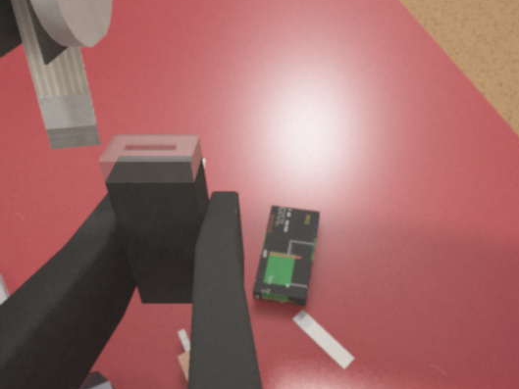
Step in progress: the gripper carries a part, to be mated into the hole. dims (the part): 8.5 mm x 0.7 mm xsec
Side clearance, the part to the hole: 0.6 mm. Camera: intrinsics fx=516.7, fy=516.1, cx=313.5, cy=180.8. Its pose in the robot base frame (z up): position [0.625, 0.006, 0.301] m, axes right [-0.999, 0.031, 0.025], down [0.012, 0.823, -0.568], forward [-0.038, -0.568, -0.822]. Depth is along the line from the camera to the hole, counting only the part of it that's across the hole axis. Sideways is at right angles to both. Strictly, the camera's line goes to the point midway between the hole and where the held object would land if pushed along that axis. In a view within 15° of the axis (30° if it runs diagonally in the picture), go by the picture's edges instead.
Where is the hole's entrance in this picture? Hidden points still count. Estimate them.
(150, 146)
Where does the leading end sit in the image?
(76, 146)
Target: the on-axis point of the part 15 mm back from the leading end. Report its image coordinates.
(57, 67)
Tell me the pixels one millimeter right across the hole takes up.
5.6
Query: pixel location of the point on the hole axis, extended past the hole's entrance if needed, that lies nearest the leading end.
(149, 144)
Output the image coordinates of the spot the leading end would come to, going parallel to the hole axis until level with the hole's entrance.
(77, 147)
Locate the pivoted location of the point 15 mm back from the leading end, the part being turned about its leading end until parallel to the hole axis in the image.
(51, 71)
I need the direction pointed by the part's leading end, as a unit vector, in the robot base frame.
[0.00, 0.43, -0.90]
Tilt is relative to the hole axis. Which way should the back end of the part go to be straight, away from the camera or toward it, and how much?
Toward the camera, 6.1 degrees.
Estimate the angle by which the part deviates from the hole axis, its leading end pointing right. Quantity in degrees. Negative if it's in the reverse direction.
-3.4
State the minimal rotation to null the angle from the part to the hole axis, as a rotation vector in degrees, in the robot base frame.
[-7, 1, 0]
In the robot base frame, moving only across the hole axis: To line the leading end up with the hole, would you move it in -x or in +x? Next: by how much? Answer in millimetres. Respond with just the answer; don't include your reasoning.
-x, 13.4 mm
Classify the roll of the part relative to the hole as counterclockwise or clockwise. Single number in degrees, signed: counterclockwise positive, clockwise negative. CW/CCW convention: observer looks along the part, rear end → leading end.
14.6
